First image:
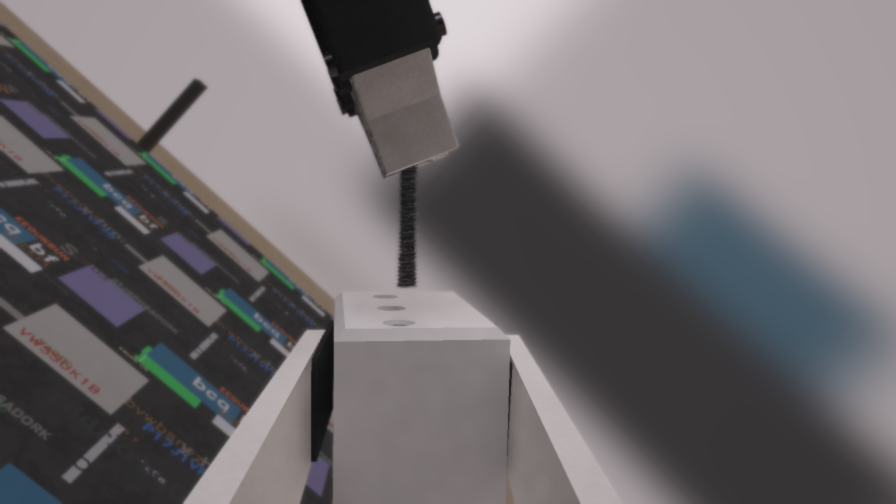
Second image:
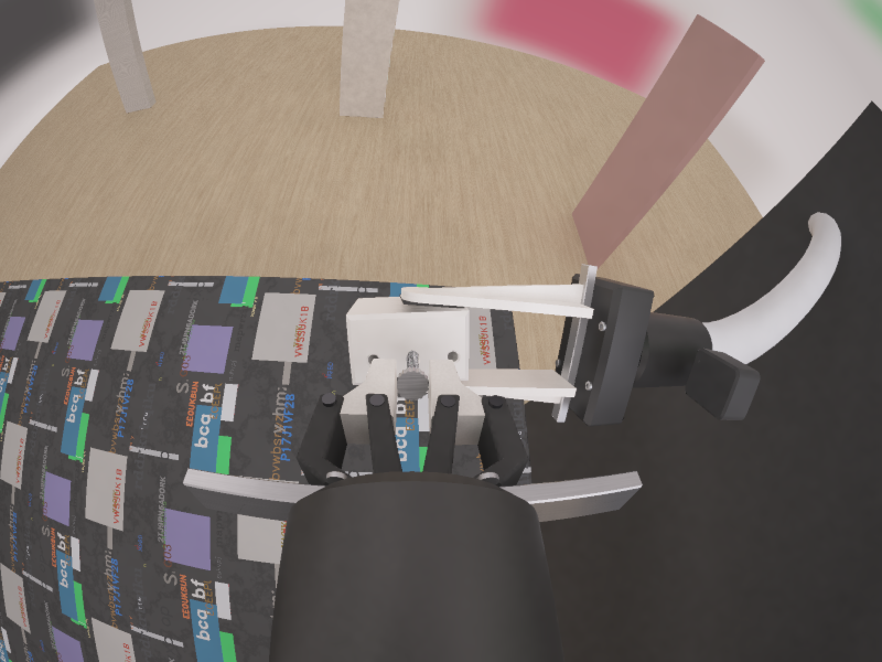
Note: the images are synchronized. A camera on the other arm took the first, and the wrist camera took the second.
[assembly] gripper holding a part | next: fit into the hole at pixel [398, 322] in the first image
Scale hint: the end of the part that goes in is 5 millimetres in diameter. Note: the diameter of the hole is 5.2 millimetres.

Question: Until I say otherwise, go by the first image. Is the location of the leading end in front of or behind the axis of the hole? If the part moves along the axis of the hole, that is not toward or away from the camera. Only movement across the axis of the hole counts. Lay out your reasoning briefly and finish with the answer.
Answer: The first image: leading end at (406, 286), hole at (398, 322)
The second image: leading end at (412, 355), hole at (453, 357)
Let g be the gap along the axis, d the offset away from the first image's camera, and s the offset to the right in the first image
s ≈ 1.7 mm
In the first image it looks 8.3 mm out along the axis: 0.98 g + 0.18 d = 8.3
In the second image it looks -16.6 mm across the axis (right is positive): -0.92 d + 0.4 s = -16.6
Solving: g = 5.0 mm, d = 18.8 mm
Final answer: Behind
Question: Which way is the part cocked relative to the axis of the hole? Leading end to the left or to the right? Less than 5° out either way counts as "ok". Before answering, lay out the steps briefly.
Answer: Leading end at (406, 286)
20 mm back along its center line: (408, 200)
If it were straight, that would be at (408, 200)
The difference has a component of 0.4 px to the left
At about 4.37 px/mm, that's 0.4 / 4.37 = 0.1 mm
Its back end leans asin(0.1 / 20) = 0° that way
Final answer: ok
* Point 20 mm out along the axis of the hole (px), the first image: (400, 224)
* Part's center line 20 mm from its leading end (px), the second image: (412, 372)
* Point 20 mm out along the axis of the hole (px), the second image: (458, 373)
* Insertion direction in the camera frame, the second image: [-0.09, -0.29, 0.95]
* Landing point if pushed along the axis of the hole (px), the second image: (412, 351)
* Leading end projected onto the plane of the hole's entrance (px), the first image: (406, 308)
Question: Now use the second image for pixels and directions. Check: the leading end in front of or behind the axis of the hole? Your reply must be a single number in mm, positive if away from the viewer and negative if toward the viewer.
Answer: -6.5
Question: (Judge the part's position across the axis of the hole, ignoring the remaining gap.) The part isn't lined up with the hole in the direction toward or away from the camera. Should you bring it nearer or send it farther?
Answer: Farther
